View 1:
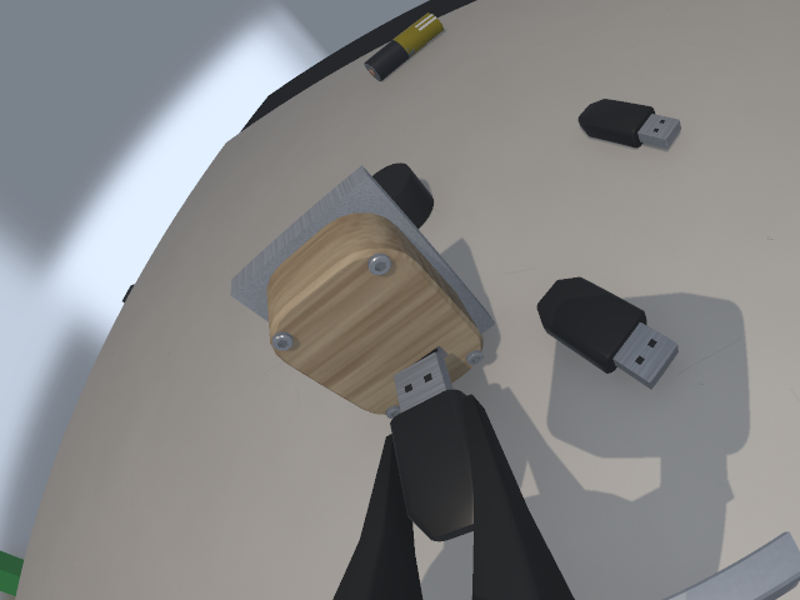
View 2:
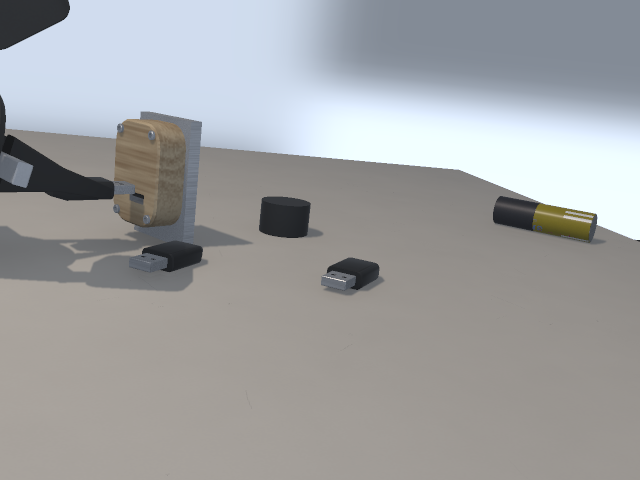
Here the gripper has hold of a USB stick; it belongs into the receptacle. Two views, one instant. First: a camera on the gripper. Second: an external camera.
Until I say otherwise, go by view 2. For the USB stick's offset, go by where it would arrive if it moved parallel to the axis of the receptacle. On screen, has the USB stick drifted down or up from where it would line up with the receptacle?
Up
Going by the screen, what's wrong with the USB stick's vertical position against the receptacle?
It's high
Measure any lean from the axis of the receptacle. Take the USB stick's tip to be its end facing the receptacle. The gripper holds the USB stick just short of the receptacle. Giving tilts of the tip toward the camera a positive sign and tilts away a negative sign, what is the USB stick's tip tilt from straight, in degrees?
+7°
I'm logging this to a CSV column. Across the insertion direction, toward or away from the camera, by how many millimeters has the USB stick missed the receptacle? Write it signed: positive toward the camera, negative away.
1.4
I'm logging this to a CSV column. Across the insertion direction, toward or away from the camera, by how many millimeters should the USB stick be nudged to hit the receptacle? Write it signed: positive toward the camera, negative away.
-1.4
